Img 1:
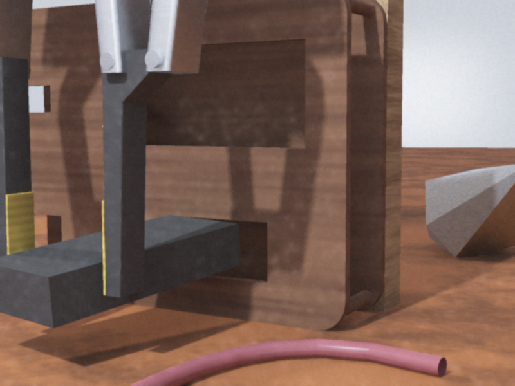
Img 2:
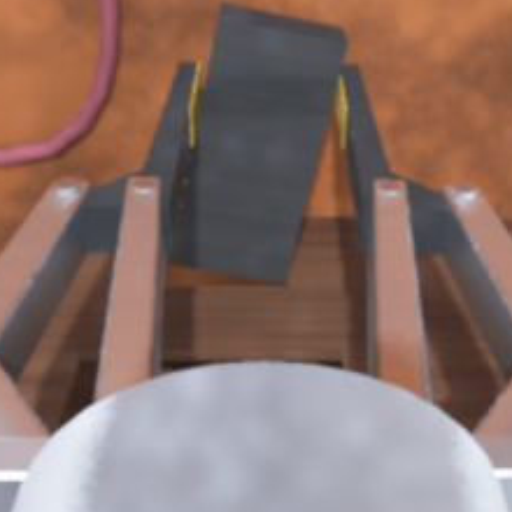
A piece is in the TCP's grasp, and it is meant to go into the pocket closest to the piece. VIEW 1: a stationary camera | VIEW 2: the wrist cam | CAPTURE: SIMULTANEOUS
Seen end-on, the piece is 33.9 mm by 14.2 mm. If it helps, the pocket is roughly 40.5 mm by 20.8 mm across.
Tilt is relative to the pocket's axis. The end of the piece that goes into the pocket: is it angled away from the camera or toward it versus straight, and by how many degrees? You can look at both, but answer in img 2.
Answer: Toward the camera, 5°

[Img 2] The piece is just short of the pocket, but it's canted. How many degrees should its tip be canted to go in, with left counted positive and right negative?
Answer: -12°

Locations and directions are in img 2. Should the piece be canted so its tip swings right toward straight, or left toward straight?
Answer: Right

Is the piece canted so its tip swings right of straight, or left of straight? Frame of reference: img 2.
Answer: Left

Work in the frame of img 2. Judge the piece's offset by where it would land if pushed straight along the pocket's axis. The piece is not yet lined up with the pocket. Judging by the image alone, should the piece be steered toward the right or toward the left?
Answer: Toward the left

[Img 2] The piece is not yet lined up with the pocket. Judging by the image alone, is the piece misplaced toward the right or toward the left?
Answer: Toward the right

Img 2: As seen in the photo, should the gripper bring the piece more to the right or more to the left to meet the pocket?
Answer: It should bring it more to the left.

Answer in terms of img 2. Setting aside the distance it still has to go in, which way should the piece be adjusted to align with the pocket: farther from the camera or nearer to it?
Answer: Farther

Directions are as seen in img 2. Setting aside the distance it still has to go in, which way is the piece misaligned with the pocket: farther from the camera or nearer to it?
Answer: Nearer

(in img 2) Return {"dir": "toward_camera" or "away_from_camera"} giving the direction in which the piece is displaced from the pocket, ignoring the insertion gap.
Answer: {"dir": "toward_camera"}
